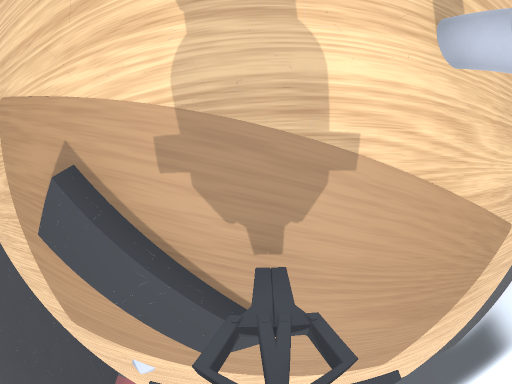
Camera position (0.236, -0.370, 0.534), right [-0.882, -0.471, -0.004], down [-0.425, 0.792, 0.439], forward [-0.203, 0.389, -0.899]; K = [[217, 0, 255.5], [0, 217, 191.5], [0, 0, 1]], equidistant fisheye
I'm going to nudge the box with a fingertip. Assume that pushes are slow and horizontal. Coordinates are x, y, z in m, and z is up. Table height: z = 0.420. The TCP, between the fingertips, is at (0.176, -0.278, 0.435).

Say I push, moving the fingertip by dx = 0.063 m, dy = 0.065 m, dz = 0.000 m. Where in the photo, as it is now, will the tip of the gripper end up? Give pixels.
(161, 291)

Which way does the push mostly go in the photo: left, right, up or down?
left

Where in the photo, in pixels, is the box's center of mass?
(147, 290)

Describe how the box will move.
It slides along with almost no turn.
